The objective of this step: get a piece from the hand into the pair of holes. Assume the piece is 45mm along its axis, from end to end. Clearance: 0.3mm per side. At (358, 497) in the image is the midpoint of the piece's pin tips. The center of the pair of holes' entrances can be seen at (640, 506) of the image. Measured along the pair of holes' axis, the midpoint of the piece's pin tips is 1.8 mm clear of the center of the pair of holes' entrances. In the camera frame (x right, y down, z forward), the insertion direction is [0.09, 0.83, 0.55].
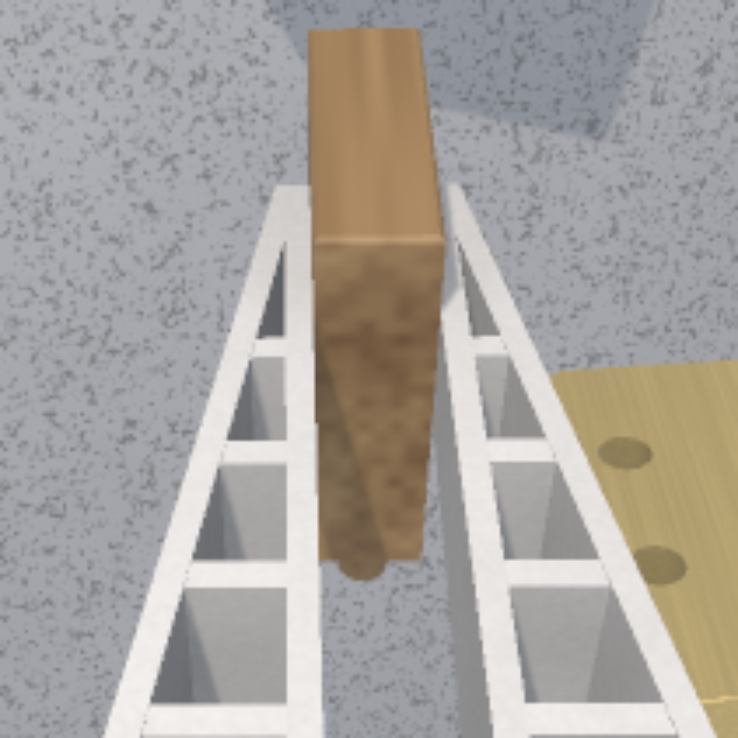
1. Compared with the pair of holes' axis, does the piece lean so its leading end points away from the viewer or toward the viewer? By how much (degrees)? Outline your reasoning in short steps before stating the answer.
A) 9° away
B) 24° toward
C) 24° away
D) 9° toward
If it were straight, the piece would be seen about 50° from end-on
It's seen about 41° from end-on
Its back end leans 50 - 41 = 9° toward the viewer, so its leading end points away from the viewer
So: A

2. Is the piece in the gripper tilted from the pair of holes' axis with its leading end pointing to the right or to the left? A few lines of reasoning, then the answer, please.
Leading end at (358, 497)
30 mm back along its center line: (366, 268)
If it were straight, that would be at (340, 237)
The difference has a component of 29.7 px to the right
At about 11.34 px/mm, that's 29.7 / 11.34 = 2.6 mm
Its back end leans asin(2.6 / 30) = 5° that way, so its leading end points to the left
So: Left

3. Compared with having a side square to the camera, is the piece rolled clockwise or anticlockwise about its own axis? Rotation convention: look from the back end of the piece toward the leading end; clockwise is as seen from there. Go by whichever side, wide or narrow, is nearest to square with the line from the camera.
Anticlockwise

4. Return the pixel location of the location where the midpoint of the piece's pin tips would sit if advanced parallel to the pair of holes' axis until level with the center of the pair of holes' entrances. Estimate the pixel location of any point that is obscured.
(359, 511)
